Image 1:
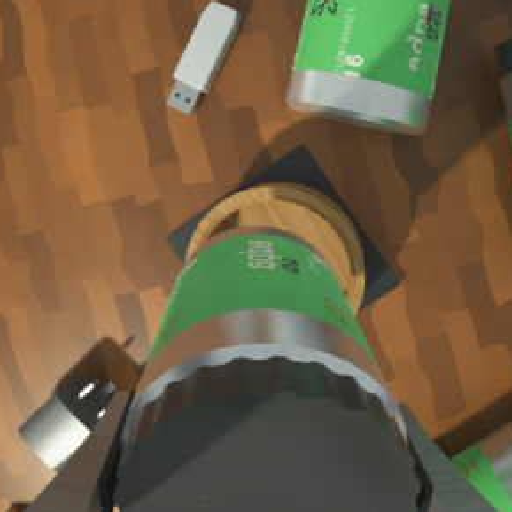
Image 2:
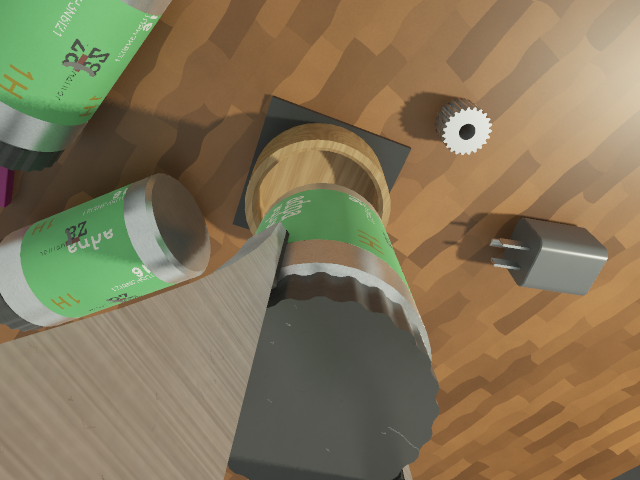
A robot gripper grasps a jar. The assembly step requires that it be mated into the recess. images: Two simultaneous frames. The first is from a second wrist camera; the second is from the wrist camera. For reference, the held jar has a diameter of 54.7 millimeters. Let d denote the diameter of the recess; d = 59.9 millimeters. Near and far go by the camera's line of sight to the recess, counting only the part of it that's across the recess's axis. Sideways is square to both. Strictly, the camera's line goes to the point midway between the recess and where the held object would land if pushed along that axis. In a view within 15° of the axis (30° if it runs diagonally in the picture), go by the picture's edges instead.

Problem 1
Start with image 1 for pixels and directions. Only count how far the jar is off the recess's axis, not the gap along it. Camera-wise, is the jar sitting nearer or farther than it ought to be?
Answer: farther

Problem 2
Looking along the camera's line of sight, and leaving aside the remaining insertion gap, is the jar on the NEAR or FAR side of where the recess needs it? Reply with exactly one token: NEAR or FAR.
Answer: FAR

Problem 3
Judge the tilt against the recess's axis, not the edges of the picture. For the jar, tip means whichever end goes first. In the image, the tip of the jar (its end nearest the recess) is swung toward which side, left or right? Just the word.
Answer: left

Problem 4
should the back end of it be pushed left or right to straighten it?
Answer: left
